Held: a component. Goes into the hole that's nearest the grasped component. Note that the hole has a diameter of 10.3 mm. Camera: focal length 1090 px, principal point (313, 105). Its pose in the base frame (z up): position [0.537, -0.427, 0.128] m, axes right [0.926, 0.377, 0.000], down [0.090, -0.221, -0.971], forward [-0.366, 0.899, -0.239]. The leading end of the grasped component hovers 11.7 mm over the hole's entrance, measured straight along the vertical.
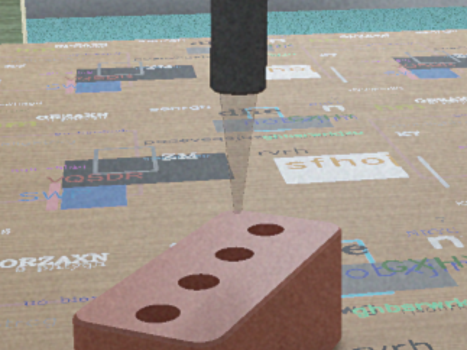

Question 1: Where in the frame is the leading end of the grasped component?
(237, 212)
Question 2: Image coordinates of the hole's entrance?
(234, 254)
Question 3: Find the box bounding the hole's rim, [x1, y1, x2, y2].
[214, 246, 254, 261]
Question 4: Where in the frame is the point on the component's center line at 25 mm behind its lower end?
(238, 116)
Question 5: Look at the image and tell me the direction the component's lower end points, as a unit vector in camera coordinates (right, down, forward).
[-0.02, 0.98, 0.18]
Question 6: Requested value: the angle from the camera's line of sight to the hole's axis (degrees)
68.5°
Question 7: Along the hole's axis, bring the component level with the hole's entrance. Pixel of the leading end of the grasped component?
(238, 255)
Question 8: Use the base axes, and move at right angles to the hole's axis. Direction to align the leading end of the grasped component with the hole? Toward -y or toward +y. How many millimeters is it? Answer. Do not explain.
+y, 1 mm
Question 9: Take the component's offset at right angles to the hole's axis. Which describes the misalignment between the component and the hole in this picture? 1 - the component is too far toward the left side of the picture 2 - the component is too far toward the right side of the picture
2
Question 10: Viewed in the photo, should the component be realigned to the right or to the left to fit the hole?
Left
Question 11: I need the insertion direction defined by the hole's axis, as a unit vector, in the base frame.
[0.00, 0.00, -1.00]
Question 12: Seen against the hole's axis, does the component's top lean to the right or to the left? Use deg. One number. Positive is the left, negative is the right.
-1.4
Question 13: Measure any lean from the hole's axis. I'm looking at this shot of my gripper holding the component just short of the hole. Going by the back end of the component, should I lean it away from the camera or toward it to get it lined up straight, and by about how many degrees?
Toward the camera, 3.6°
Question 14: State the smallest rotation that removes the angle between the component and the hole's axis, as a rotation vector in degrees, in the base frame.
[4, 0, 0]
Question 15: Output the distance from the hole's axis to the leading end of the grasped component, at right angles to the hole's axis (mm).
2 mm
